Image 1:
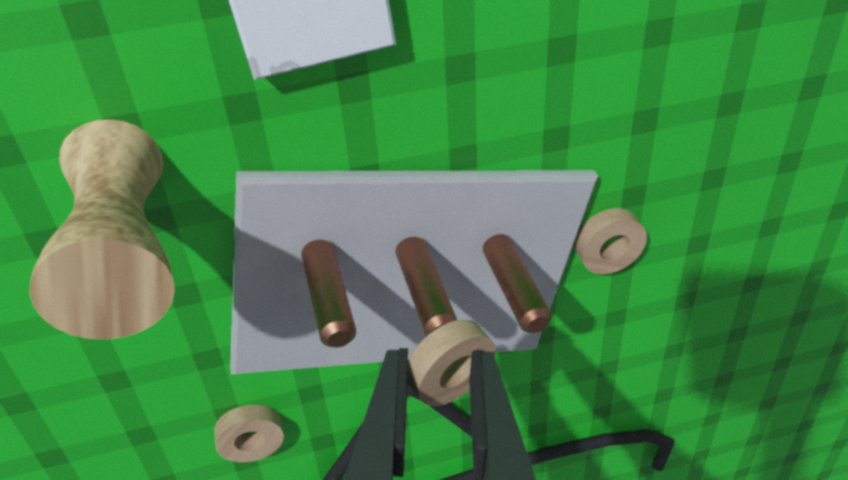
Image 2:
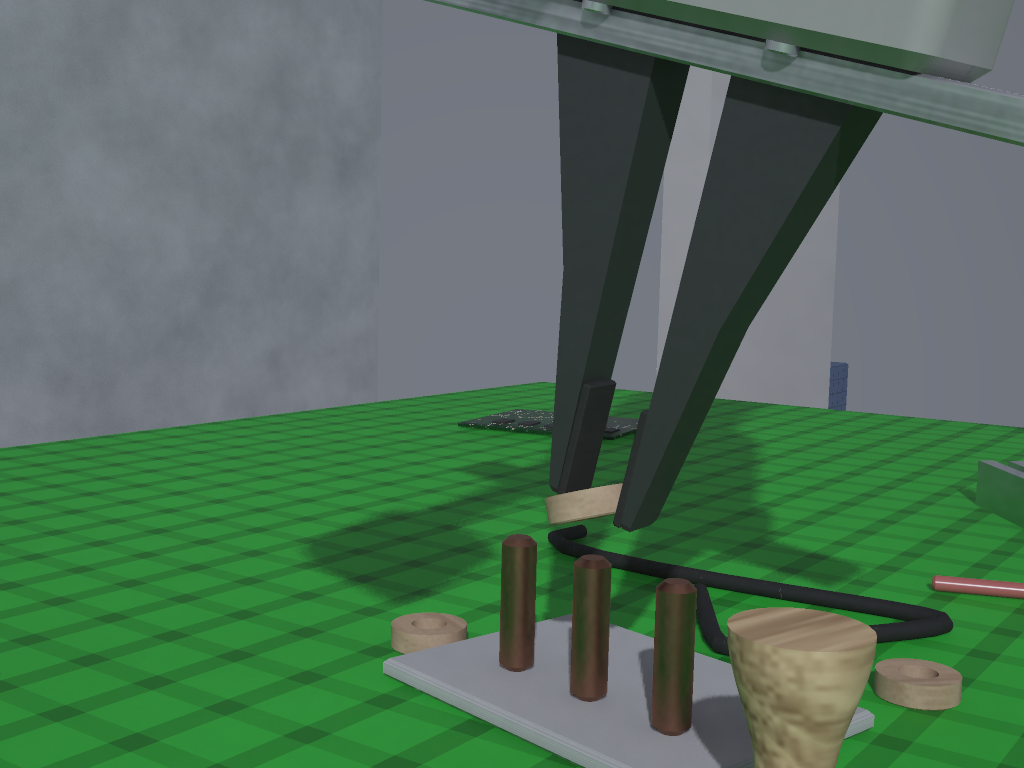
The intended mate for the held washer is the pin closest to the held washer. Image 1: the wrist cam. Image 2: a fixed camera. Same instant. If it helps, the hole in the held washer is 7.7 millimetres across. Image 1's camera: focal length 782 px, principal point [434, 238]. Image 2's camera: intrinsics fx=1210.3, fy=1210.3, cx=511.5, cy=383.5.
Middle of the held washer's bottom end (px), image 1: [442, 353]
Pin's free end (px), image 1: [443, 331]
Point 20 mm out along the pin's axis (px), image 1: [475, 414]
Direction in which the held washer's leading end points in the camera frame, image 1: [-0.55, -0.59, 0.60]
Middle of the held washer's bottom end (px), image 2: [594, 517]
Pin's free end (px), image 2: [592, 557]
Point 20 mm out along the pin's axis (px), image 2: [596, 448]
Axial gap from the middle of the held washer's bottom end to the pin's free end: 8.3 mm
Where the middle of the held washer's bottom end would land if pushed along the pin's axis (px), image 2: [593, 563]
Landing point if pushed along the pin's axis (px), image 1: [430, 321]

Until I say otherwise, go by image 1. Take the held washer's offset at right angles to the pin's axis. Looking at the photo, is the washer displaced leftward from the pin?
Yes

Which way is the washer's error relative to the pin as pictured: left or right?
Left

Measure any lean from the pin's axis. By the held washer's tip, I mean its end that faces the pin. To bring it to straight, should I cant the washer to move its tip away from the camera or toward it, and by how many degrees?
Tip away from the camera, 8°

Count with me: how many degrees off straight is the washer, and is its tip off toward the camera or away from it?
8 degrees, toward the camera.

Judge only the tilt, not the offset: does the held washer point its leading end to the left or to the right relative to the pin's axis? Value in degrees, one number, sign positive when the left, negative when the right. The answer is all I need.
16

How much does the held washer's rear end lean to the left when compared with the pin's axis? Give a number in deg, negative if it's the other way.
-16

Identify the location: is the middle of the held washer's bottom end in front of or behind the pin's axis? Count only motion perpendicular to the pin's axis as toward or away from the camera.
In front

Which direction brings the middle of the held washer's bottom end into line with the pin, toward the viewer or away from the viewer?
Away
